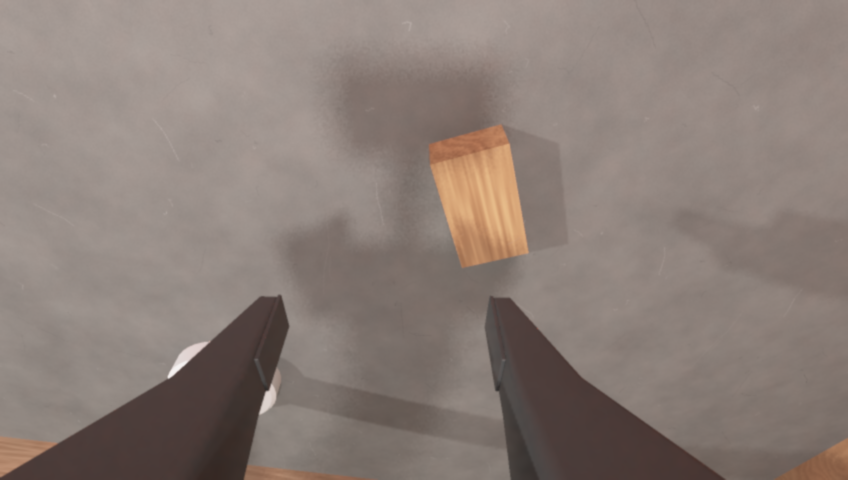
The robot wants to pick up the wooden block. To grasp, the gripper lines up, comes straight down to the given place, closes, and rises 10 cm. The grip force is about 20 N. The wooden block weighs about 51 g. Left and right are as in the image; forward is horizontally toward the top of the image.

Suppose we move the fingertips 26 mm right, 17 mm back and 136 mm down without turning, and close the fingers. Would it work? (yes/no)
no

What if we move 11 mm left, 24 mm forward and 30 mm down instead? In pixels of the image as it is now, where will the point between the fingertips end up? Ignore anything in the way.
(350, 179)
